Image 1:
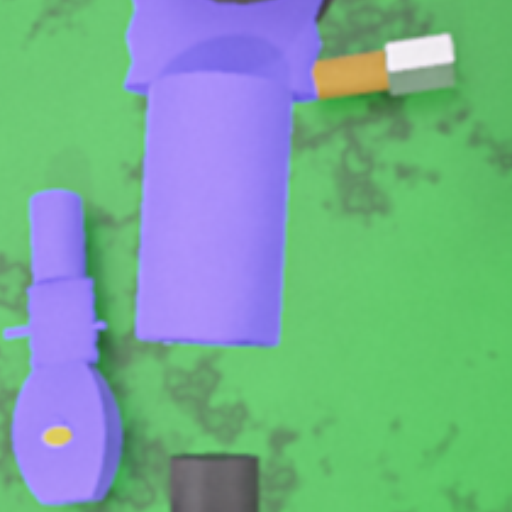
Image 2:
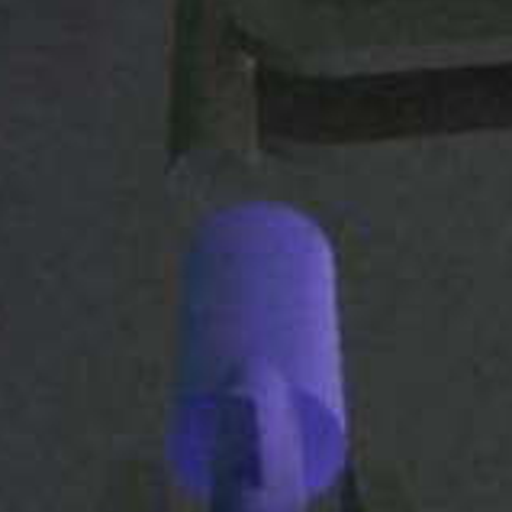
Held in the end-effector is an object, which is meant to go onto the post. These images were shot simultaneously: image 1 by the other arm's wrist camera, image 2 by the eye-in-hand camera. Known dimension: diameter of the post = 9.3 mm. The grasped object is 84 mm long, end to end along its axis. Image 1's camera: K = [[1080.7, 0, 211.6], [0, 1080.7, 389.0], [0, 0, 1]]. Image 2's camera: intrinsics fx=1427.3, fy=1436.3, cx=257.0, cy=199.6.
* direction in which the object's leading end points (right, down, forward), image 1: [-0.05, 1.00, 0.01]
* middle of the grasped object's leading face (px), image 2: (256, 263)
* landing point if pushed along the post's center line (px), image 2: (255, 188)

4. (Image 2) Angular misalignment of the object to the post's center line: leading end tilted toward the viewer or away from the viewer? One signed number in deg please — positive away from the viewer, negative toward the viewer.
3.2
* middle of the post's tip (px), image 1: (214, 456)
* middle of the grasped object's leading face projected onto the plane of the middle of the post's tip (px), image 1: (207, 460)
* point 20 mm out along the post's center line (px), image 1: (213, 261)
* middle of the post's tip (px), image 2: (211, 185)
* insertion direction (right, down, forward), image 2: [-0.02, -0.61, 0.79]
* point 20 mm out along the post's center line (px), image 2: (209, 320)
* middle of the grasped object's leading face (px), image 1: (207, 342)
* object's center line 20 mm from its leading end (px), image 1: (218, 139)

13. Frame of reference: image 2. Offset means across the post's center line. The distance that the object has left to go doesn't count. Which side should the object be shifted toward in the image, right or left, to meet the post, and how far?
Left, 4.4 mm

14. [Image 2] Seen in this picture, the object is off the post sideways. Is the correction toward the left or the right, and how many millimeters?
Toward the left, 4.4 mm
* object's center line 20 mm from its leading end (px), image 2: (257, 409)

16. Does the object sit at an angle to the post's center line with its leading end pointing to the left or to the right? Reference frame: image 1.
left

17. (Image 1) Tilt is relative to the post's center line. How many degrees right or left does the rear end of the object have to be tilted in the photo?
3.3° left.
